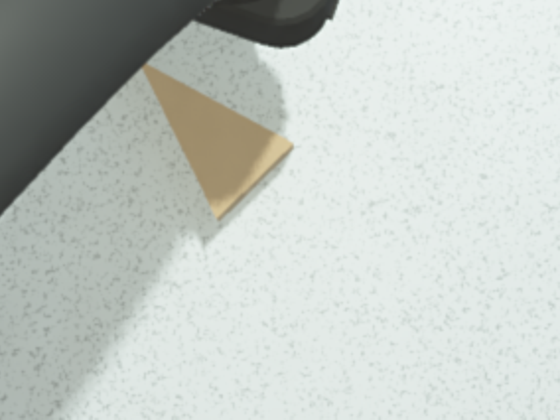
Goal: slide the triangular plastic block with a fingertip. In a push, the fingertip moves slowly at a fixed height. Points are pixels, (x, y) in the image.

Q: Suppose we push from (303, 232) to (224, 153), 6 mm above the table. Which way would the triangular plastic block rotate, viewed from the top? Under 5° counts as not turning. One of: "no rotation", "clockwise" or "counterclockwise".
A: no rotation
